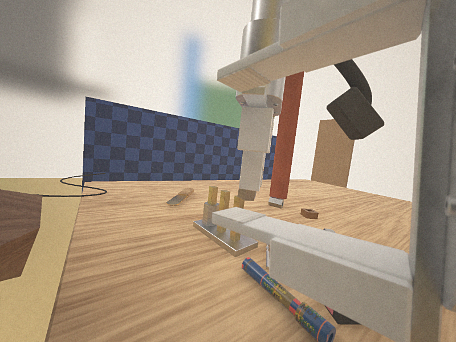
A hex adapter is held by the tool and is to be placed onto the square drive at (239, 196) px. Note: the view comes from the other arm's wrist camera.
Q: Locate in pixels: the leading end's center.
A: (246, 197)

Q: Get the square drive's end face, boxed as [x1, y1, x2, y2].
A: [234, 194, 245, 197]

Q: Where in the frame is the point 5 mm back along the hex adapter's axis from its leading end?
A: (247, 193)

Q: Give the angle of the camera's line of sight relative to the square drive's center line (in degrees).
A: 75.9°

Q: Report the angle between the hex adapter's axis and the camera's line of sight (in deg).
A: 68.1°

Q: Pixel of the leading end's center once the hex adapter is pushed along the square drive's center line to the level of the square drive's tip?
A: (246, 198)

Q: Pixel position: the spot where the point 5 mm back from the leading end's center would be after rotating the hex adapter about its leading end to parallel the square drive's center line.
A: (246, 193)

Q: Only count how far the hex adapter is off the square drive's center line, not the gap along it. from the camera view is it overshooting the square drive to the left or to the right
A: to the right

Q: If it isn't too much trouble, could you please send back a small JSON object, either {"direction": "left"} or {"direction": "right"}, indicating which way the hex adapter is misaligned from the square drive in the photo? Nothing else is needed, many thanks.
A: {"direction": "right"}

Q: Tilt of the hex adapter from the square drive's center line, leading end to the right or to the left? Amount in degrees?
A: left, 3.3°

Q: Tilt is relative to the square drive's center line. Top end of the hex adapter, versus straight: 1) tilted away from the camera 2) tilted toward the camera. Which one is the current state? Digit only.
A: 2

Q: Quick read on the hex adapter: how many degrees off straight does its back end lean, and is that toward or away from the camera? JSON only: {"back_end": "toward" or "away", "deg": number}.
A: {"back_end": "toward", "deg": 7.9}

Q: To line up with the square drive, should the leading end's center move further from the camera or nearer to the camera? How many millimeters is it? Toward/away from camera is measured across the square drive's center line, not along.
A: Can't tell exactly from this view: probably between 3.0 mm nearer and 18.0 mm further. I'd look again from closer, or from another side.
